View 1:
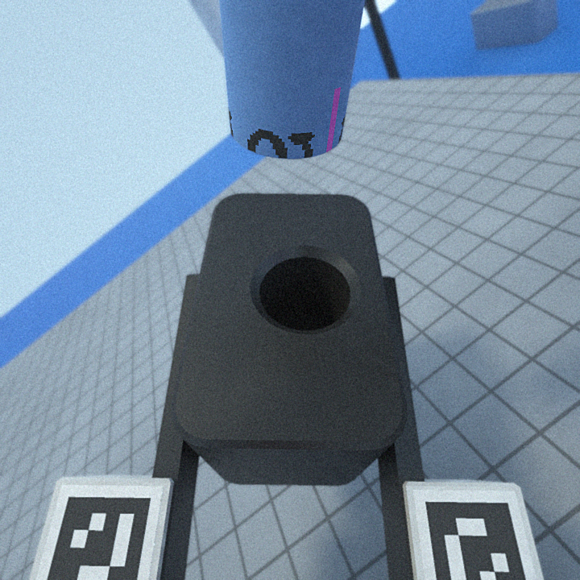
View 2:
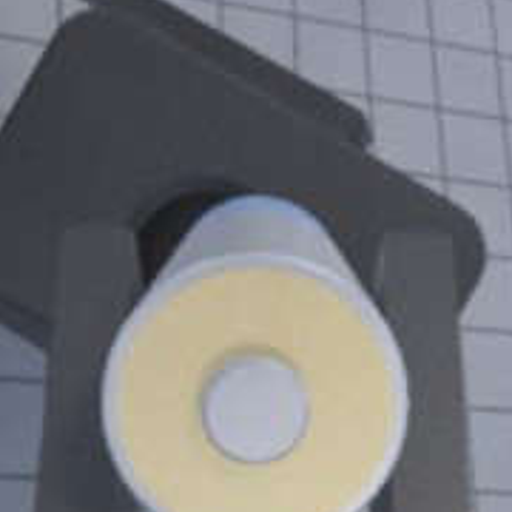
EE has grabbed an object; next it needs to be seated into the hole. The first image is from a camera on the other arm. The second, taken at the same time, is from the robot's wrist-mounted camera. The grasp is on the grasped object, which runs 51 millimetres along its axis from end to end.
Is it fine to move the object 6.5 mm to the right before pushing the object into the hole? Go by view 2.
Not yet. That move goes the wrong way. Swing the object's tail end 4° toward the top of the picture, pivoting on its leading end. Move the object 6.5 mm to the left. Then slide it straight in.
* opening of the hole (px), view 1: (305,285)
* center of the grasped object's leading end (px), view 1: (286,132)
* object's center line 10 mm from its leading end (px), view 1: (290,39)
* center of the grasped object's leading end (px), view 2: (257,277)
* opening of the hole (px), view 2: (204,267)
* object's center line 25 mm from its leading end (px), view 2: (256,322)
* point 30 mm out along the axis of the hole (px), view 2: (177,282)
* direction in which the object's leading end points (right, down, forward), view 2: [-0.03, -0.10, 0.99]
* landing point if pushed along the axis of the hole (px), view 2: (265,265)
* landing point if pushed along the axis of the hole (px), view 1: (286,262)
